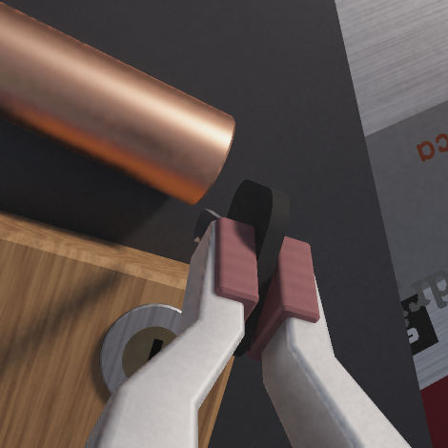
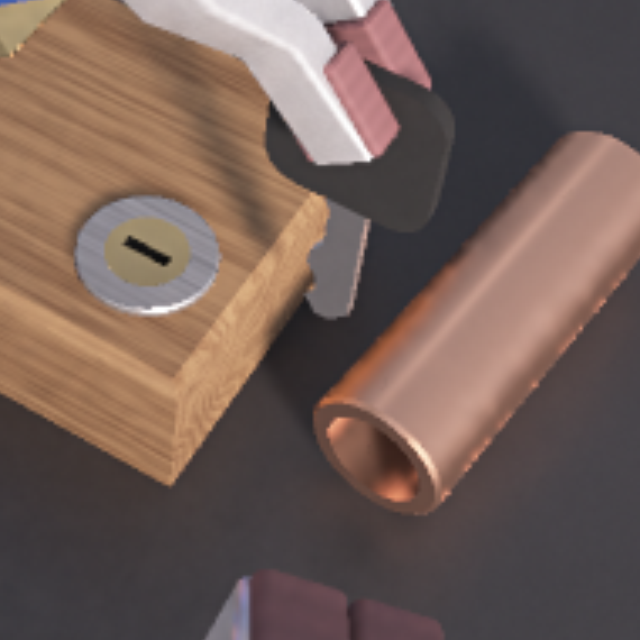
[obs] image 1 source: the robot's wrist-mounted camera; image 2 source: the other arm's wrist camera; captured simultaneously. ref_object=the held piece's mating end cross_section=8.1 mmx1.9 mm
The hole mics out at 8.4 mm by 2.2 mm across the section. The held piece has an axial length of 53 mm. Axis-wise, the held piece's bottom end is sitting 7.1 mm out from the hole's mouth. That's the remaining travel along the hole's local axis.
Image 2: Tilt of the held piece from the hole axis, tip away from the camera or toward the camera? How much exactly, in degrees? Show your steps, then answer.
If it were straight, the held piece would be seen about 36° from end-on
It's seen about 38° from end-on
Its back end leans 38 - 36 = 2° away from the camera, so its tip points toward the camera
Answer: 2° toward
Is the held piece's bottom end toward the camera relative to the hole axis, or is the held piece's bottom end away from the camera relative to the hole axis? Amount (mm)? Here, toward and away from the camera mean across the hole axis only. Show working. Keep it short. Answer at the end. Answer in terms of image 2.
Image 2: tip at (324, 311), hole at (147, 251)
Image 1: tip at (200, 225), hole at (153, 357)
Let g be the gap along the axis, d the offset away from image 2's camera, and s the offset to the right in image 2
s ≈ 29.0 mm
In image 2 it looks -8.0 mm out along the axis: 0.6 g + 0.79 d - 0.07 s = -8.0
In image 1 it looks 20.8 mm across the axis (right is positive): -0.96 d + 0.29 s = 20.8
Solving: g = 7.0 mm, d = -12.9 mm
Answer: 12.9 mm toward
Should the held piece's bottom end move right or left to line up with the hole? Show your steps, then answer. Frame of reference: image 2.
Tip at (324, 311), hole at (147, 251)
Gap along the axis ≈ 7.1 mm
Pushed straight in, it lands at (319, 337)
Its miss has a component of 181.0 px right
Scale that way ≈ 6.24 px/mm
Offset = 181.0 / 6.24 = 29.0 mm
Answer: Left
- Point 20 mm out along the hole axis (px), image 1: (167, 390)
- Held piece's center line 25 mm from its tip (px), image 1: (223, 245)
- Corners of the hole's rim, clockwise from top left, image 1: (154, 338), (163, 340), (151, 377), (142, 375)
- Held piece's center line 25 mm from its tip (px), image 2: (343, 206)
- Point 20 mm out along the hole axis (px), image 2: (151, 173)
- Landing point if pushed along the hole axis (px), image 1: (193, 220)
